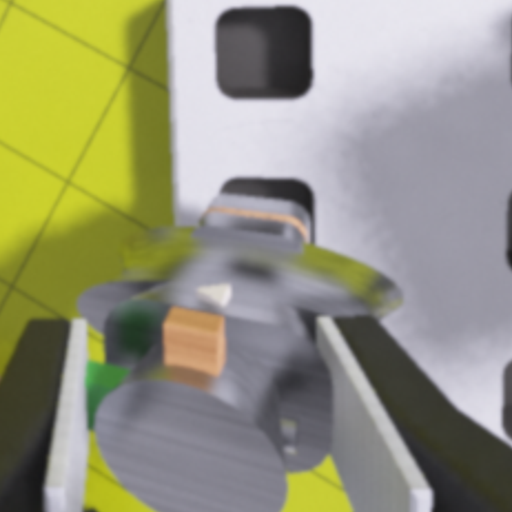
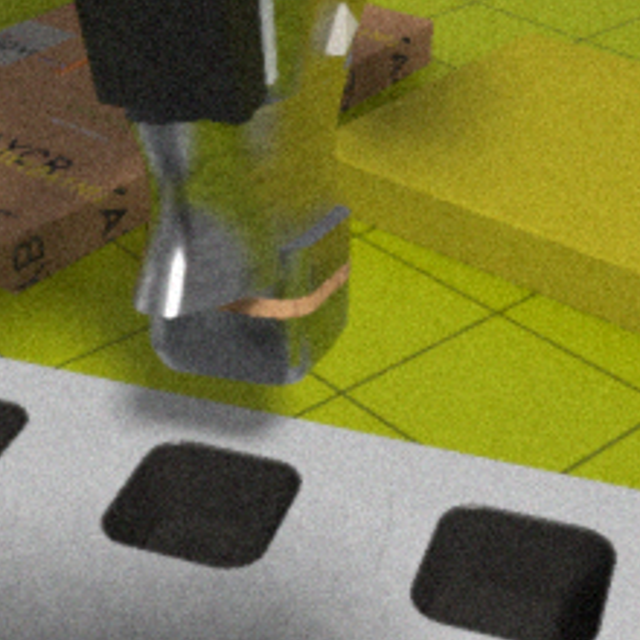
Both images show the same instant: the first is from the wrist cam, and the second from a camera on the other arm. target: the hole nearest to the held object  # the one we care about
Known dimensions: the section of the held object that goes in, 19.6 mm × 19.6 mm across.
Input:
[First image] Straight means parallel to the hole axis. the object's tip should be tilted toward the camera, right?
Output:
no
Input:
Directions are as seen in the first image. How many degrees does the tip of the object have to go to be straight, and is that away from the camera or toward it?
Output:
2°, away from the camera
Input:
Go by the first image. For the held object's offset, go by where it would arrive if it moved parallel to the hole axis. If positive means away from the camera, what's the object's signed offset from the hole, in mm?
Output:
-7 mm
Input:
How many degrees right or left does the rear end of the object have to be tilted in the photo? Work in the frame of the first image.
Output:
12° right.
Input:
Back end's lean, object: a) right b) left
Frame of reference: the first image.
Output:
b
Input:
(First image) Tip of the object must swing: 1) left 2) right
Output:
1
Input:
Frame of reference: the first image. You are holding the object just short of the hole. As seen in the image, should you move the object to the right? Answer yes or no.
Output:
Yes
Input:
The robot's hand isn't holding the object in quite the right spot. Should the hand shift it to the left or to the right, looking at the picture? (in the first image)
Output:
It should shift it to the right.
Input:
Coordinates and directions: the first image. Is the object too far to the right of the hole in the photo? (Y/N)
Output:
N
